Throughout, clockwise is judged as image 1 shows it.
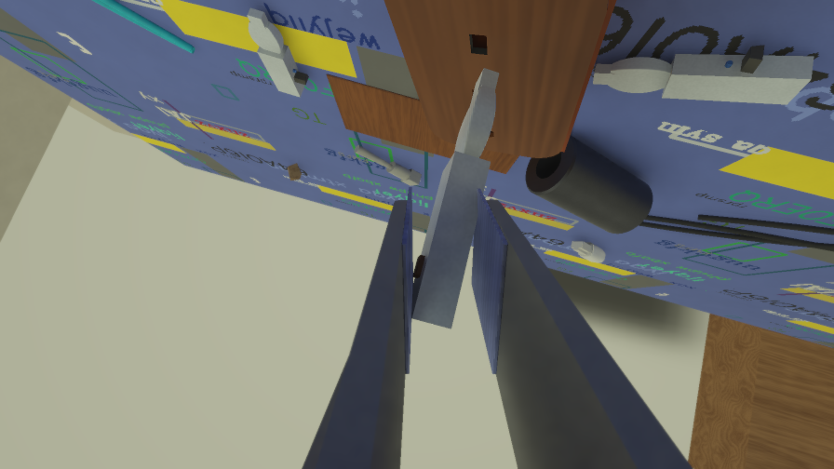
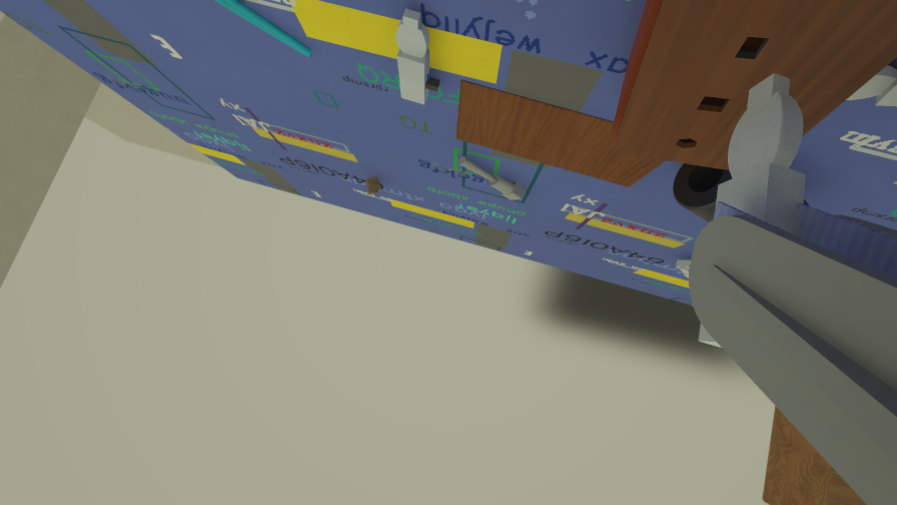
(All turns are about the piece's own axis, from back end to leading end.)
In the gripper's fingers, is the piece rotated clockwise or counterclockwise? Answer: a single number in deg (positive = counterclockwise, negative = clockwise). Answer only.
-9

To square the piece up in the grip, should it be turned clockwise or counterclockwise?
counterclockwise
